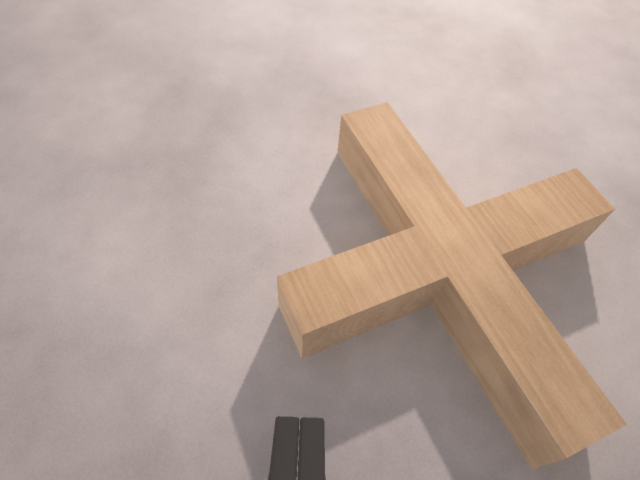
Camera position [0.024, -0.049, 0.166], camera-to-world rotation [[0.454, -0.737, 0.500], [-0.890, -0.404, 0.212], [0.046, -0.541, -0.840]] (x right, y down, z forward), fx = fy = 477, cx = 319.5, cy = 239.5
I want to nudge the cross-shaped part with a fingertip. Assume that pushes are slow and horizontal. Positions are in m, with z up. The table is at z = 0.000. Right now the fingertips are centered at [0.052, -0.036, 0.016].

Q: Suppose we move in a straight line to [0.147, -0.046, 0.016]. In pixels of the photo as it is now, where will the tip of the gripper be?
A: [436, 212]

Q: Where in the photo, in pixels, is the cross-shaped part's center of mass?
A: [448, 256]

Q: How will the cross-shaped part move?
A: It slides, and turns clockwise by about 25° (seen from above).
